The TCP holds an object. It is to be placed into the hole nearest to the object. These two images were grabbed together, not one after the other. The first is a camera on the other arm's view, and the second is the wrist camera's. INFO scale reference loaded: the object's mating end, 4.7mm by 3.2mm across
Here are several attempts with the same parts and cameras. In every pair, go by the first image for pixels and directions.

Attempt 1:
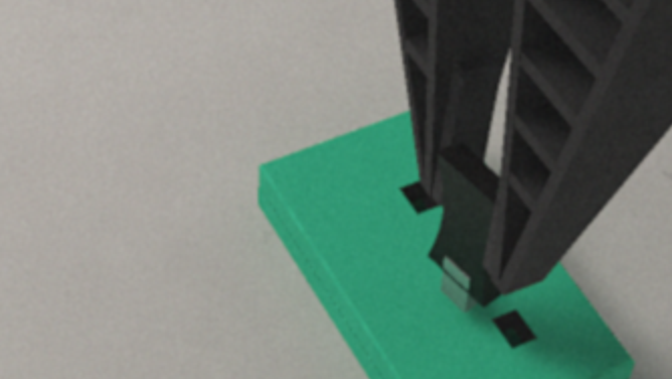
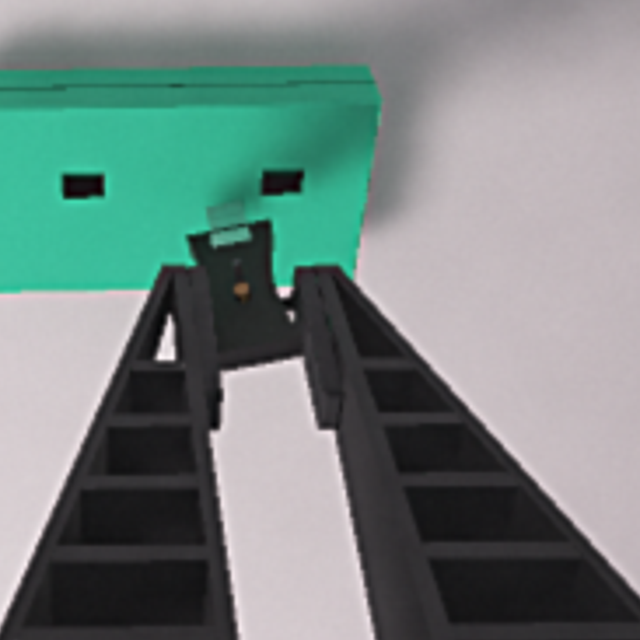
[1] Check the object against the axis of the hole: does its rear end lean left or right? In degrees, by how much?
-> 1° left

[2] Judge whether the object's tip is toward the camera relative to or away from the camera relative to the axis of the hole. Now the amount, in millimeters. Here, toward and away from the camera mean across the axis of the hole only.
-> 2.9 mm away
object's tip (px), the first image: (461, 296)
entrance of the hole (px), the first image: (514, 328)
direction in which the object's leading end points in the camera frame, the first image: [0.00, 0.54, 0.84]

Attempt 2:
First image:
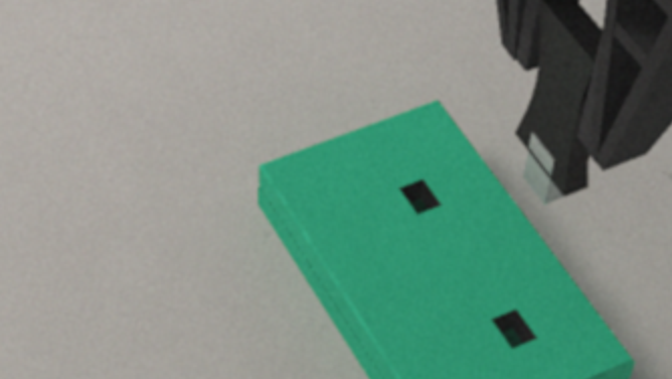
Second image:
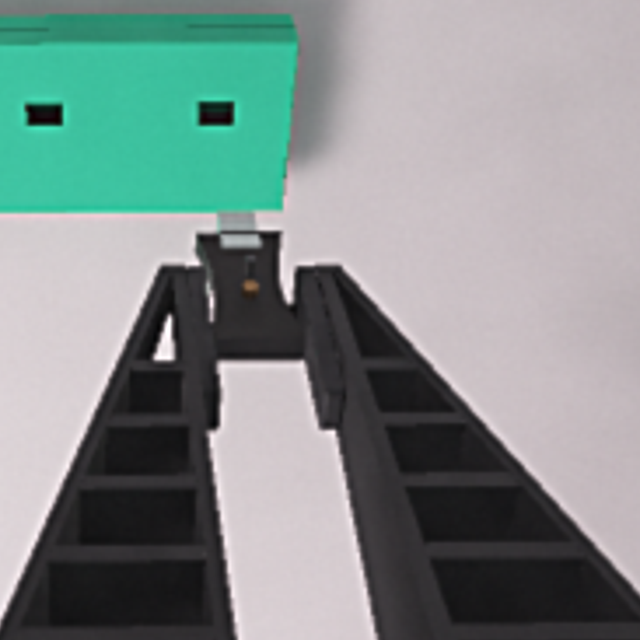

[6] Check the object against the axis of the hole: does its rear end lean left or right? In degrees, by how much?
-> 0°

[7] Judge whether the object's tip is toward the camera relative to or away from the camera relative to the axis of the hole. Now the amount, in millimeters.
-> 0.0 mm
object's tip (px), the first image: (545, 187)
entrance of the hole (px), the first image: (514, 328)
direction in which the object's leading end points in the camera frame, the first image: [-0.03, 0.57, 0.82]

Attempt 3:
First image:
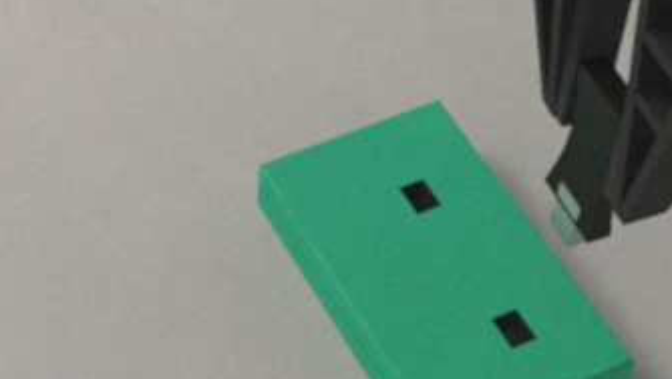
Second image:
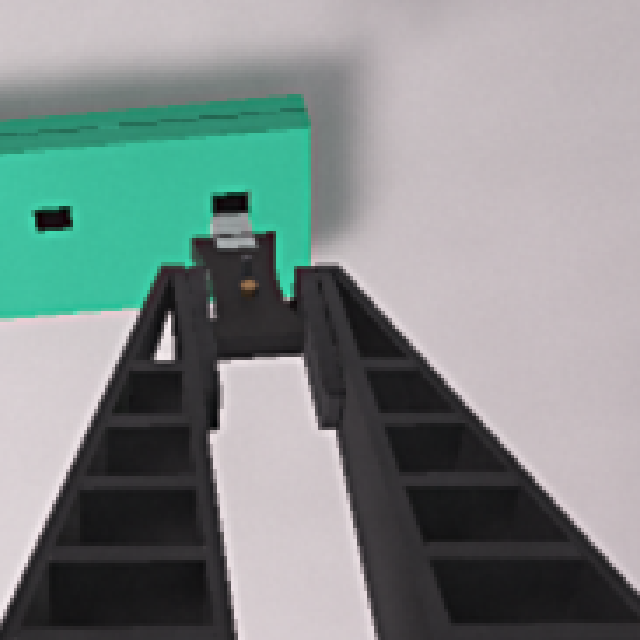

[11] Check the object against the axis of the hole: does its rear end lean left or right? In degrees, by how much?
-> 3° right

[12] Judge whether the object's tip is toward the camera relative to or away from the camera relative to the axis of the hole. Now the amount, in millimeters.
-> 5.5 mm away
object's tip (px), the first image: (569, 231)
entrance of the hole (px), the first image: (514, 328)
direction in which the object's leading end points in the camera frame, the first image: [-0.08, 0.55, 0.83]
